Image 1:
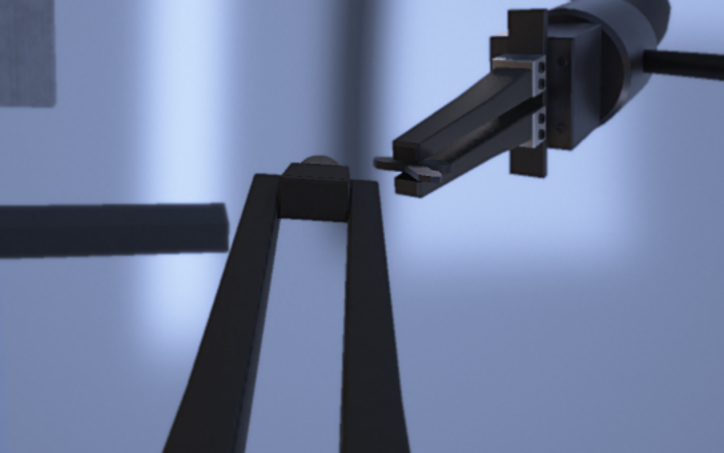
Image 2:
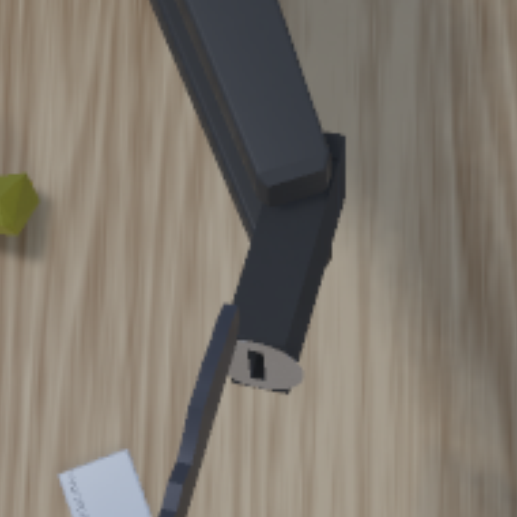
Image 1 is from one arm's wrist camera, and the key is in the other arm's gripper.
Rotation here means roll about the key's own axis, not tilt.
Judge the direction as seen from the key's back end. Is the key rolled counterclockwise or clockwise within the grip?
Counterclockwise

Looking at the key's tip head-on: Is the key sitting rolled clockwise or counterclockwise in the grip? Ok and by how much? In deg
8.1 degrees clockwise

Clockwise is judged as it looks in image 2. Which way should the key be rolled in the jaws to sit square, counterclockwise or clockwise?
Clockwise
